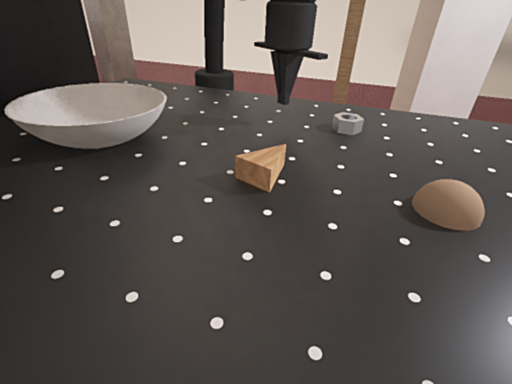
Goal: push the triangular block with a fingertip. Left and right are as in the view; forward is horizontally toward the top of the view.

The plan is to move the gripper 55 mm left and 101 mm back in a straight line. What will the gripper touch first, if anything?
Nothing
